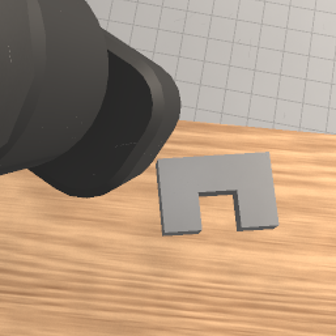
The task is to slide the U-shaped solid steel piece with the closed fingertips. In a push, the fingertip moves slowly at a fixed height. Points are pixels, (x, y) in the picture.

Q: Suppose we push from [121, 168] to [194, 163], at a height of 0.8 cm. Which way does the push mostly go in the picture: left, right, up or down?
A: right

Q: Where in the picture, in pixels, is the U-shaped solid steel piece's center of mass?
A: [215, 190]

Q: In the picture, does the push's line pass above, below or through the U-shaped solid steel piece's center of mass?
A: Above it

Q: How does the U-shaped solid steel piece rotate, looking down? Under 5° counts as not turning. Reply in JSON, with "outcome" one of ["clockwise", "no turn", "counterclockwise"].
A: {"outcome": "clockwise"}
